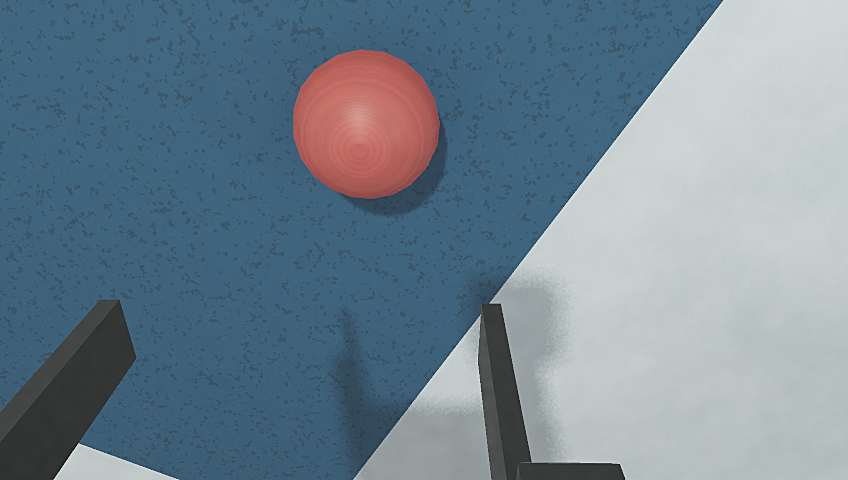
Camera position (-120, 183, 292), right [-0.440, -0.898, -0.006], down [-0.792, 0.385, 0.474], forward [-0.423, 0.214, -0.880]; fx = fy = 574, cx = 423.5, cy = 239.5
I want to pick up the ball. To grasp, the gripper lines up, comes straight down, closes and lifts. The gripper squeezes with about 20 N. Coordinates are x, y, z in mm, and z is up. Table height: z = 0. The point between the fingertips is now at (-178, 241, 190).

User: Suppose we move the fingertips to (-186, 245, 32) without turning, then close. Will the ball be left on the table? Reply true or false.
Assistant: false

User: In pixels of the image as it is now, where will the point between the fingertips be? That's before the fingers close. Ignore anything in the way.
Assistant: (371, 139)

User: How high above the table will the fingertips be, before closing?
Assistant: 32 mm

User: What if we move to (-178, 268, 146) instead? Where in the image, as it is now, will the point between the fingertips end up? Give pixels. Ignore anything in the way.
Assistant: (255, 270)

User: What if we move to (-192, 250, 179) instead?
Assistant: (310, 356)

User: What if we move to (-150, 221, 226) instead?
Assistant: (274, 294)

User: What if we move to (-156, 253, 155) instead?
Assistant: (248, 203)

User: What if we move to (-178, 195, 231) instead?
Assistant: (532, 388)

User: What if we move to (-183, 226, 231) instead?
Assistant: (355, 477)
